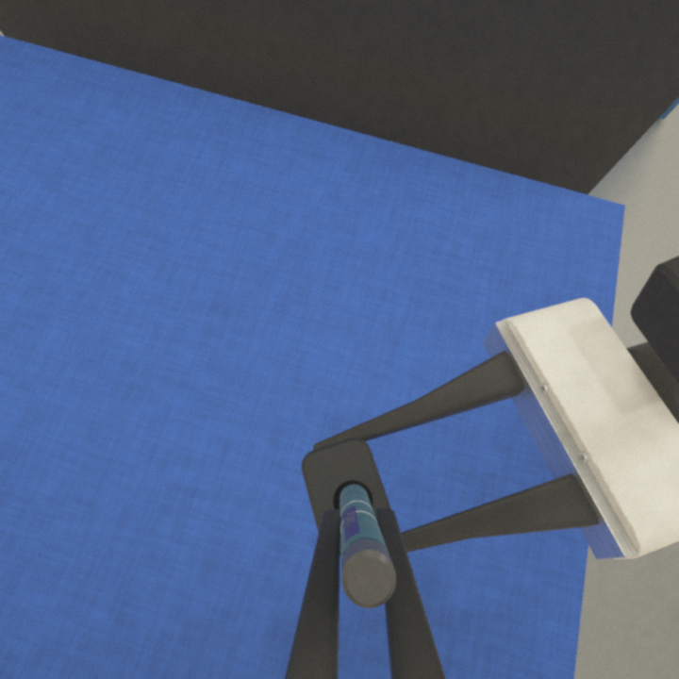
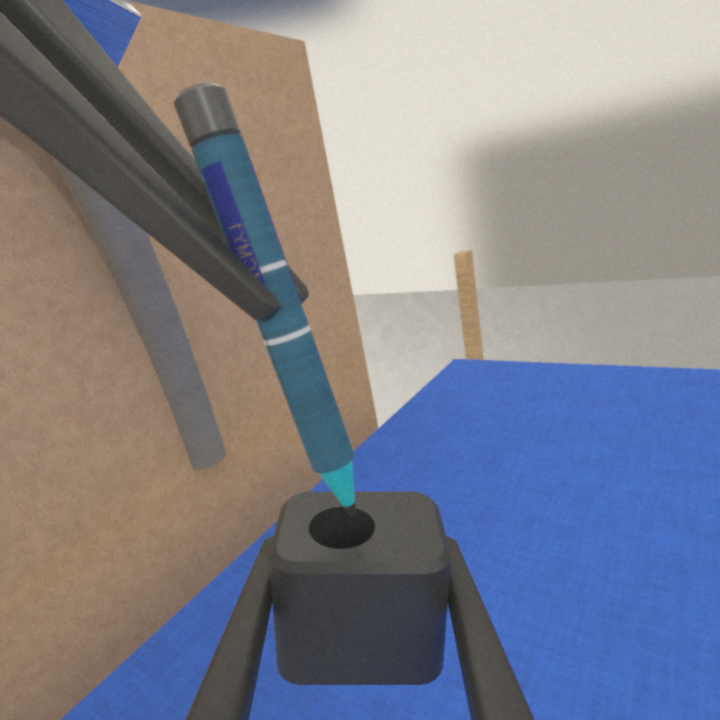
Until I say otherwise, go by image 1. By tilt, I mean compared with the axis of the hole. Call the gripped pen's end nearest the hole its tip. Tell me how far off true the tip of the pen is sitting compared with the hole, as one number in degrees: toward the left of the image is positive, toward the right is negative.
2.5°

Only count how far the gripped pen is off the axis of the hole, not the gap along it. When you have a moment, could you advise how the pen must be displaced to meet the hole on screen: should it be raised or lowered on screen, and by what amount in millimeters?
Lowered, 3.0 mm

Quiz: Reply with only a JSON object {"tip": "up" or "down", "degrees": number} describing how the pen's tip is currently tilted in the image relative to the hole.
{"tip": "up", "degrees": 17.9}

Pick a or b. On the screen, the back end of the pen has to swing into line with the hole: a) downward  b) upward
b
